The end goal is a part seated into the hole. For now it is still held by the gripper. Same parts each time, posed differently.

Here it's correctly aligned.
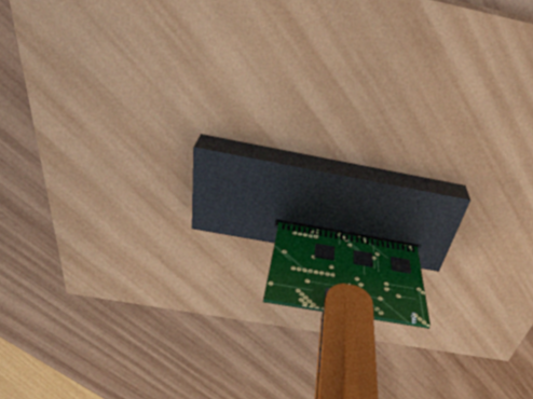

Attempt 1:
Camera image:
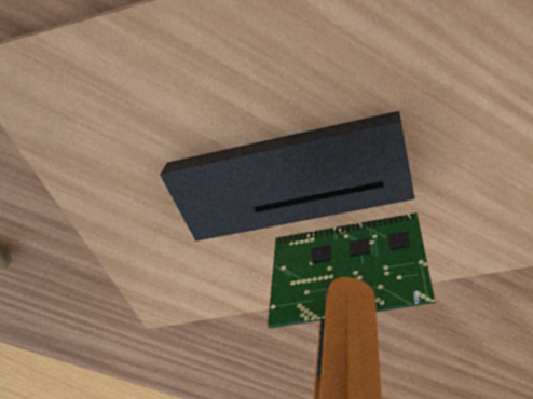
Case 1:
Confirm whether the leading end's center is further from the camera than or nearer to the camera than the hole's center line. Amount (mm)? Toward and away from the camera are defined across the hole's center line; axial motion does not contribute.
3 mm nearer
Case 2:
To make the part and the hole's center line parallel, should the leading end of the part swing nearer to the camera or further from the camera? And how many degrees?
7° further
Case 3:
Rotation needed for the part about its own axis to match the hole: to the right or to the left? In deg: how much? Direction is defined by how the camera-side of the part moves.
1° left
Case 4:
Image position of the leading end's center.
(345, 226)
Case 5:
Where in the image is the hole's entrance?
(317, 198)
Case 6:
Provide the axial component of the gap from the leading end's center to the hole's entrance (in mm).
23

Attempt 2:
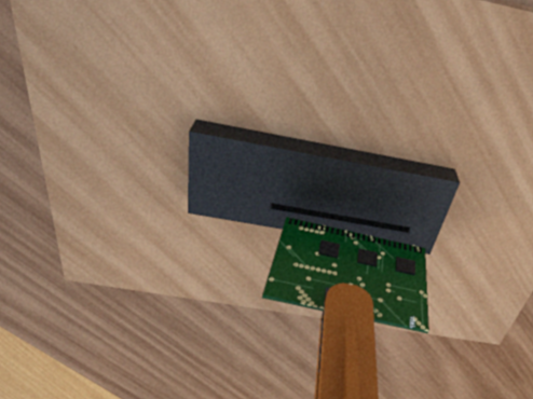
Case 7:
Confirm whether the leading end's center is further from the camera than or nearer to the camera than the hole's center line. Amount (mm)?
1 mm further
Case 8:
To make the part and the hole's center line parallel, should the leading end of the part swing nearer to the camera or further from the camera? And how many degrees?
2° further
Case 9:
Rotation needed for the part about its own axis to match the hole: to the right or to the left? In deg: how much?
0°
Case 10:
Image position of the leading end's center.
(355, 233)
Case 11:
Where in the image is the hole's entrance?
(341, 219)
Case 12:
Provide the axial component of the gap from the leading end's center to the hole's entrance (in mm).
8

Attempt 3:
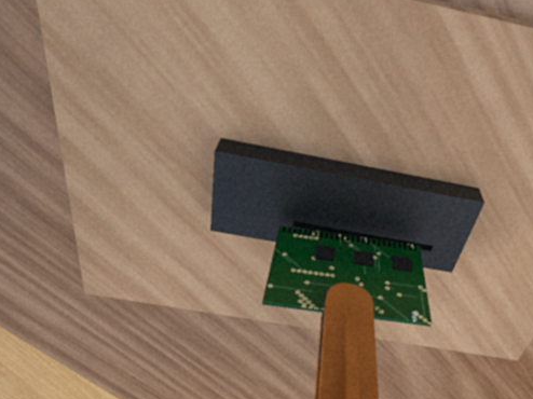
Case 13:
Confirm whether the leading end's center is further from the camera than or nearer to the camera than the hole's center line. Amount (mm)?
3 mm nearer
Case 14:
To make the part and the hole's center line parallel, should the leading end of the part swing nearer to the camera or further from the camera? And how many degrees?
1° nearer
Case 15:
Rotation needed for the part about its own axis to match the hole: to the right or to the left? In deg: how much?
3° right
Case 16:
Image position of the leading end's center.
(350, 236)
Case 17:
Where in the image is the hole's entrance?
(364, 237)
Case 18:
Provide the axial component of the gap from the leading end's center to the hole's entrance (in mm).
3

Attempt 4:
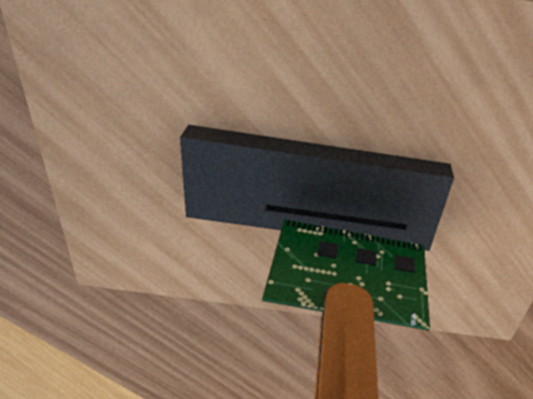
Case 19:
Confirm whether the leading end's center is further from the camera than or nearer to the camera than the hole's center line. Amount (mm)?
1 mm further
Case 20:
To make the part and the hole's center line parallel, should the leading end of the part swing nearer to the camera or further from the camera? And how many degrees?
2° further
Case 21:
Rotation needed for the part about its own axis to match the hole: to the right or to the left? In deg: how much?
2° left
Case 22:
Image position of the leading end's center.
(354, 233)
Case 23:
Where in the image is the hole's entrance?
(337, 218)
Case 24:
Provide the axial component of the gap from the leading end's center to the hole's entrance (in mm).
7

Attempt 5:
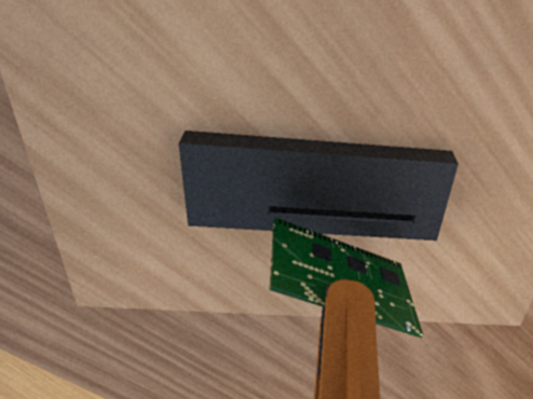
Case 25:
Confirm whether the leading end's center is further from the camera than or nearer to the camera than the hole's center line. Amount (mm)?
8 mm further
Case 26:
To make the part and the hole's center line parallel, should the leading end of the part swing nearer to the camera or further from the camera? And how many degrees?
4° nearer
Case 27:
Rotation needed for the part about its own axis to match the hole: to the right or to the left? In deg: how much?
21° left
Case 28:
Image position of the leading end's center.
(339, 242)
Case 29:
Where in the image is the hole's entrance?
(342, 215)
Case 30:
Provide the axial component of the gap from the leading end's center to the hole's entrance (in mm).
6

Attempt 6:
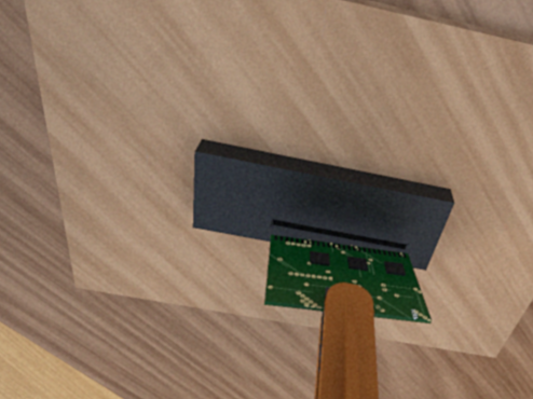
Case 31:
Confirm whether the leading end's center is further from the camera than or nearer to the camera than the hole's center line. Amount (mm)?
3 mm nearer
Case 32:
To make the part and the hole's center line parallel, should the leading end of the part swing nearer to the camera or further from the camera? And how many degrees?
7° nearer
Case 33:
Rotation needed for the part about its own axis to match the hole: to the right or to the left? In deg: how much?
0°
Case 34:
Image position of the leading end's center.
(340, 245)
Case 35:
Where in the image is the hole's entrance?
(340, 235)
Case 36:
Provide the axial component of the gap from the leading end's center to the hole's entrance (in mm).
10

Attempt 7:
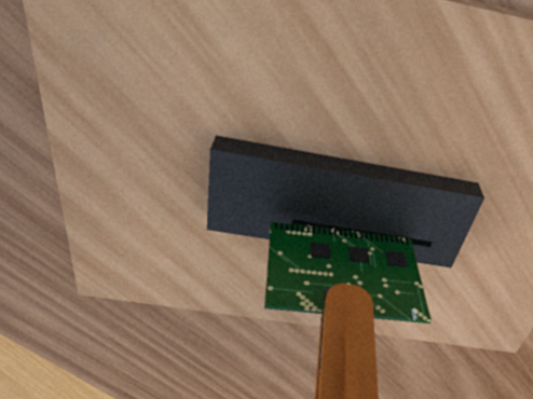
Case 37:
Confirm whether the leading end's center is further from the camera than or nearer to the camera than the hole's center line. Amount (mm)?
3 mm nearer
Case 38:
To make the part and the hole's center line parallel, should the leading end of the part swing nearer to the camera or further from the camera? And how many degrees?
3° further
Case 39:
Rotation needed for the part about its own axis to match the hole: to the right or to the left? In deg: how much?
0°
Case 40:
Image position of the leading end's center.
(342, 231)
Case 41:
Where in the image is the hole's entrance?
(363, 234)
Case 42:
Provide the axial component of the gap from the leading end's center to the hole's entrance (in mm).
2
